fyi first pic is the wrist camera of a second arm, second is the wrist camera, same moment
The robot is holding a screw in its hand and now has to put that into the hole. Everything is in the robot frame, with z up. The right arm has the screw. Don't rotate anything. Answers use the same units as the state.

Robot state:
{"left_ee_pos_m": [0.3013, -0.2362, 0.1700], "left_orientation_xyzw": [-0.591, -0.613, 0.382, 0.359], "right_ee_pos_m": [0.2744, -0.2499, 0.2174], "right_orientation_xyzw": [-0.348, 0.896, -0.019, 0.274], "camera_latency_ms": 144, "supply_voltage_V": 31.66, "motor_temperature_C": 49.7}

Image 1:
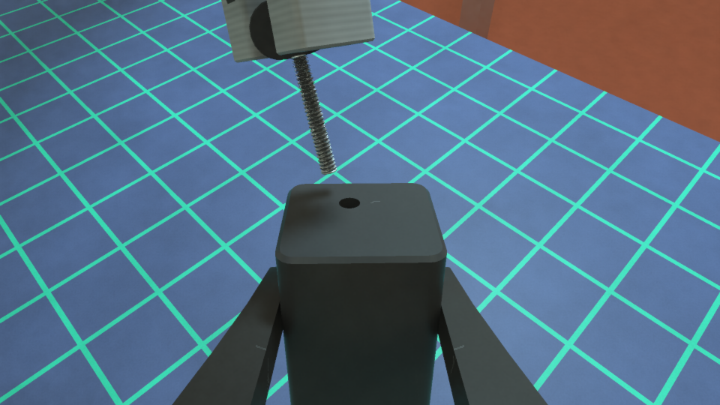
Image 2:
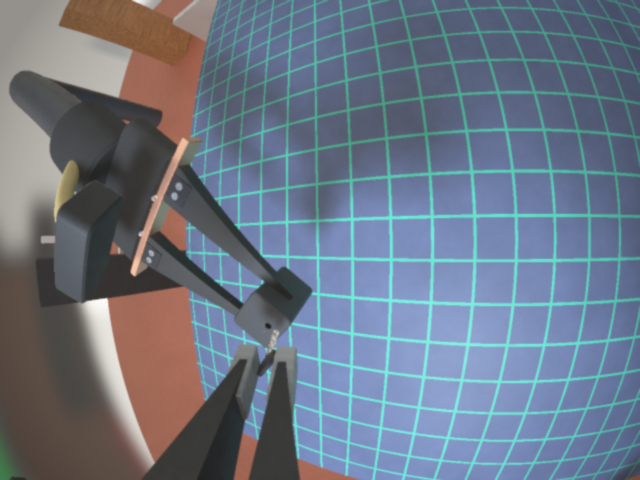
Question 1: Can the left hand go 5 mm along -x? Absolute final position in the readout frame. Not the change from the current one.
[0.2963, -0.2362, 0.1700]
